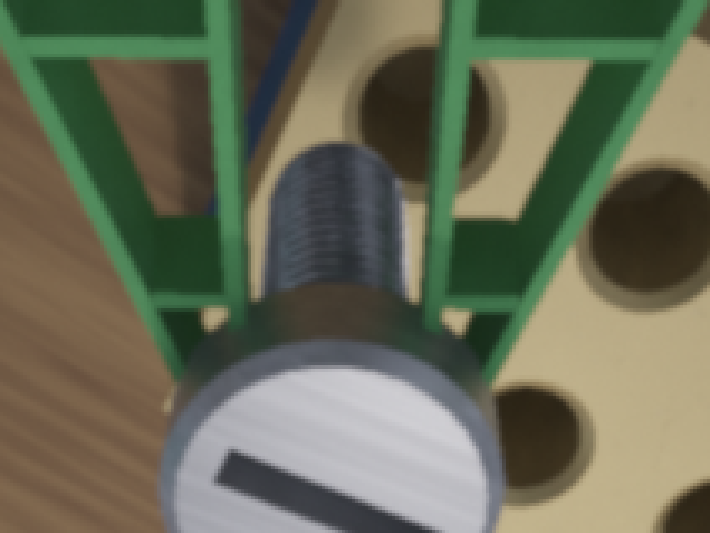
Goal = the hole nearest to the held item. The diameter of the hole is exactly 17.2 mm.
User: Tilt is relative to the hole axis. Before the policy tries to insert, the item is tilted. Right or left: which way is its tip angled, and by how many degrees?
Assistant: Left, 2 degrees
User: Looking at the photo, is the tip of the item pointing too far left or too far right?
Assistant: It's pointing too far left.
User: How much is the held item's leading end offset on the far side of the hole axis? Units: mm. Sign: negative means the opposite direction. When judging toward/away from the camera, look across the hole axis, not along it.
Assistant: 1
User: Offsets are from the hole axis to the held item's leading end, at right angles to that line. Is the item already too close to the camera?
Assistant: No
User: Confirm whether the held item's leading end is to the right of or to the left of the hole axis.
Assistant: Left
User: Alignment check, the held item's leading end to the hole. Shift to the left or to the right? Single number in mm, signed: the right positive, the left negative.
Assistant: 10
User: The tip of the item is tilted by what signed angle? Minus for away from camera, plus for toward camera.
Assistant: +2°
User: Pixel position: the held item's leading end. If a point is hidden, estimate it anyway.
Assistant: [336, 206]
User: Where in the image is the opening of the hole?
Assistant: [424, 122]
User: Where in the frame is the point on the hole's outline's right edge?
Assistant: [491, 125]
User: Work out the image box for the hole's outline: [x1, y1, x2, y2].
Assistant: [357, 50, 491, 189]
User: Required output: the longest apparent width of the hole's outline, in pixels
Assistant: 141
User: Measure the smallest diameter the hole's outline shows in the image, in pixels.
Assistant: 133
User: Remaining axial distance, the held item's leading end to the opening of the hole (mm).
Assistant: 26 mm
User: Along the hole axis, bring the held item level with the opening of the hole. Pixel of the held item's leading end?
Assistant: [345, 125]
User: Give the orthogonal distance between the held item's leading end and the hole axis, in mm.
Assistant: 10
